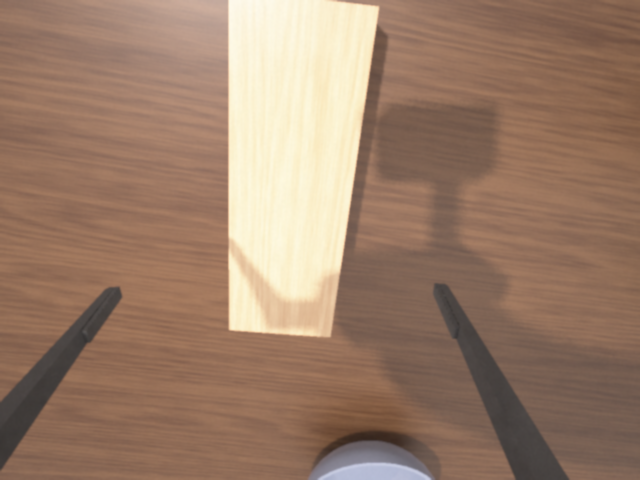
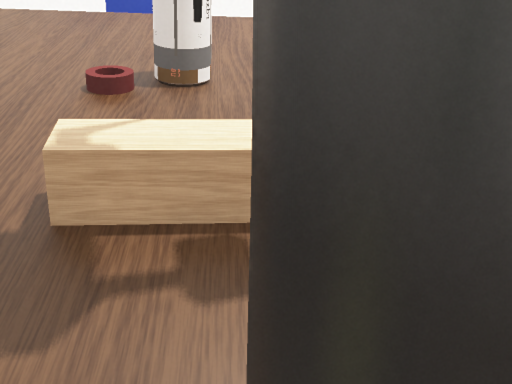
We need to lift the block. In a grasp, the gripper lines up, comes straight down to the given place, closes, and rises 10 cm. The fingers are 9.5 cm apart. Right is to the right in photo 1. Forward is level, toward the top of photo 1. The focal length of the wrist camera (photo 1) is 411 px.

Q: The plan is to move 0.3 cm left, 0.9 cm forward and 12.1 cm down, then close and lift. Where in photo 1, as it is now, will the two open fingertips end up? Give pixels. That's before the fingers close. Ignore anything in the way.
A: (204, 151) and (375, 150)

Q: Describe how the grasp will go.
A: It's held firmly, and lifts cleanly.
